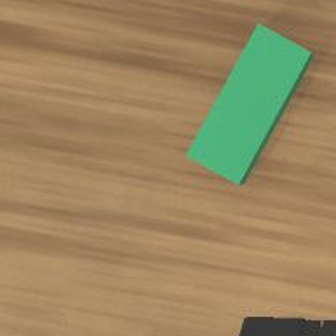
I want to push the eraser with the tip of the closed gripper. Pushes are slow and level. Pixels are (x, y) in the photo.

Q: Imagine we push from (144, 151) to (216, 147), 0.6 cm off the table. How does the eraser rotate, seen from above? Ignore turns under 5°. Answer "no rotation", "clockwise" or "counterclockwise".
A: counterclockwise
